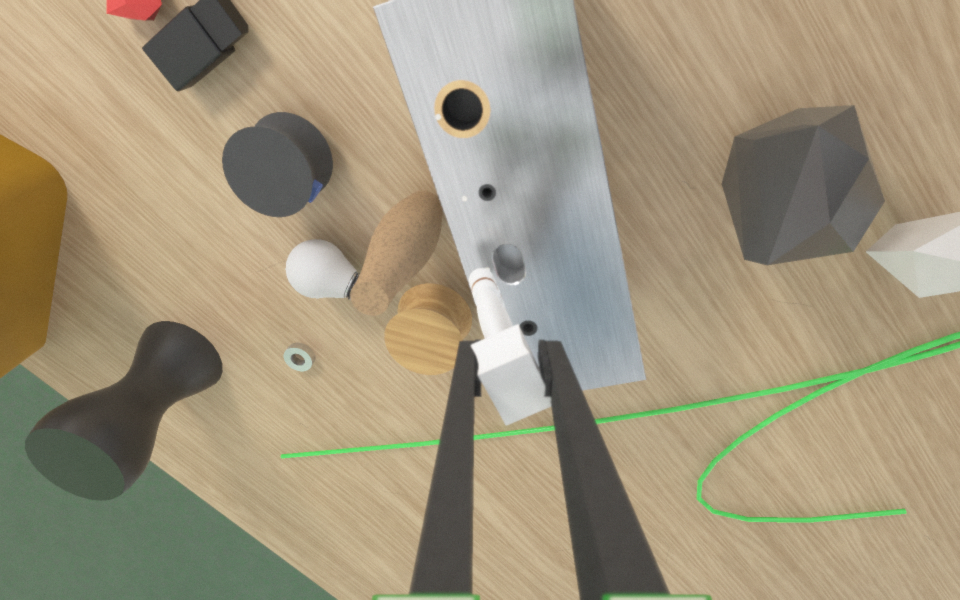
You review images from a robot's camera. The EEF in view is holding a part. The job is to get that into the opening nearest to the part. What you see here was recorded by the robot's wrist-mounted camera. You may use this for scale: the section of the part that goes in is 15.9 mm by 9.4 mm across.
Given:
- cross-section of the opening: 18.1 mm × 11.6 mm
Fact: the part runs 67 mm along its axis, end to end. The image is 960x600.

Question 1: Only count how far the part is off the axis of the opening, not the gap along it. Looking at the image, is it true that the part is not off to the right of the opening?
Yes
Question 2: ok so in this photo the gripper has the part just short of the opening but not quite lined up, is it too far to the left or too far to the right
too far to the left
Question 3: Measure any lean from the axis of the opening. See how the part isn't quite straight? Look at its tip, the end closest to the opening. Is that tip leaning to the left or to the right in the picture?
Left
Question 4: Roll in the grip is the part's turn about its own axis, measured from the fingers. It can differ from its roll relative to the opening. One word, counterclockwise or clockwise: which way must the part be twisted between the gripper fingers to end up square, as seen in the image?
clockwise
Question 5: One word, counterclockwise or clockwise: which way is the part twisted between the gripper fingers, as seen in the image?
counterclockwise
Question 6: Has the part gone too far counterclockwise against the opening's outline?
Yes
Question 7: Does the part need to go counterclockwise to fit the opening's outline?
No
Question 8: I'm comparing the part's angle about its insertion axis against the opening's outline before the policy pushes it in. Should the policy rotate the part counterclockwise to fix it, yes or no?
No.
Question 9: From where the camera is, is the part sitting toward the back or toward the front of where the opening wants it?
back
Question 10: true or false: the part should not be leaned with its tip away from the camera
true
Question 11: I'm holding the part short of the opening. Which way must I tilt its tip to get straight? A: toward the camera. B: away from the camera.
A
